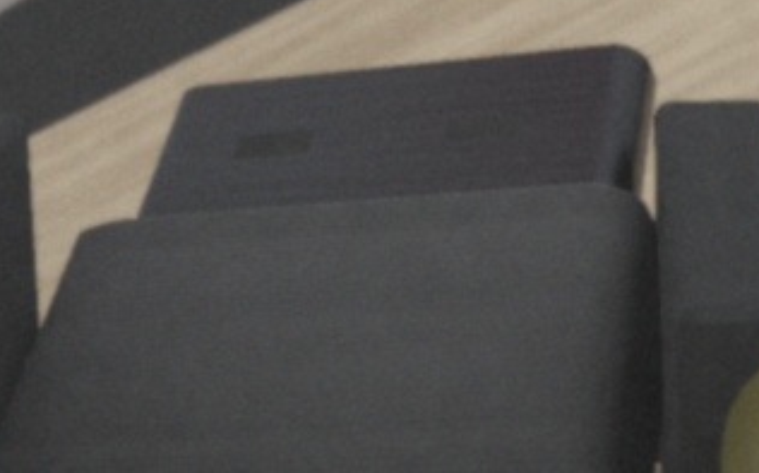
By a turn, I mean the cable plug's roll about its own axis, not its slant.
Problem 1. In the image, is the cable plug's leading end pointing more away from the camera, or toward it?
away
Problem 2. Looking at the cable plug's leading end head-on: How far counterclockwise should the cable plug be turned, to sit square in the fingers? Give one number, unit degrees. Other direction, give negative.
16
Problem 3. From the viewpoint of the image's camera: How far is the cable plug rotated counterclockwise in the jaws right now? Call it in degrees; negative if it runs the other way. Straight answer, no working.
16
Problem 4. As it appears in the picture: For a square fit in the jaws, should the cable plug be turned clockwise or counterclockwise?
clockwise
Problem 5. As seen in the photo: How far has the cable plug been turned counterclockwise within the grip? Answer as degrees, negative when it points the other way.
16
